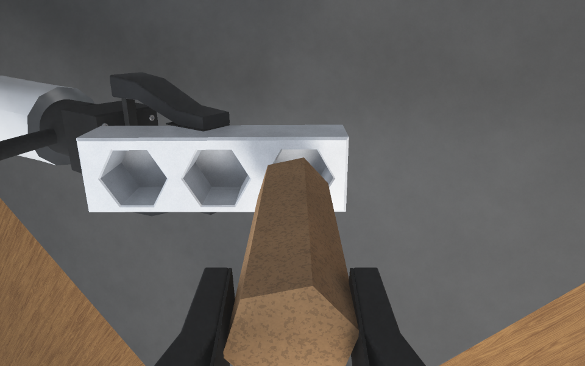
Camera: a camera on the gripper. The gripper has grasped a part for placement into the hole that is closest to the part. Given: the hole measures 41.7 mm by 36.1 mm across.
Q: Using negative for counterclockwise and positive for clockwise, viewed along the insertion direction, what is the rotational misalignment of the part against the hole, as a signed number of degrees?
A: -12°

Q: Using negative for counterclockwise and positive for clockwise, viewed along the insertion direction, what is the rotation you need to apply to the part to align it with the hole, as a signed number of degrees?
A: +12°

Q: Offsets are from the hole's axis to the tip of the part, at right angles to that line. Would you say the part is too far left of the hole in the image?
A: Yes

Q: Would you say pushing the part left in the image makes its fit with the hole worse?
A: Yes

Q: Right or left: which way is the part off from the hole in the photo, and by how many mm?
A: Left, 4.2 mm
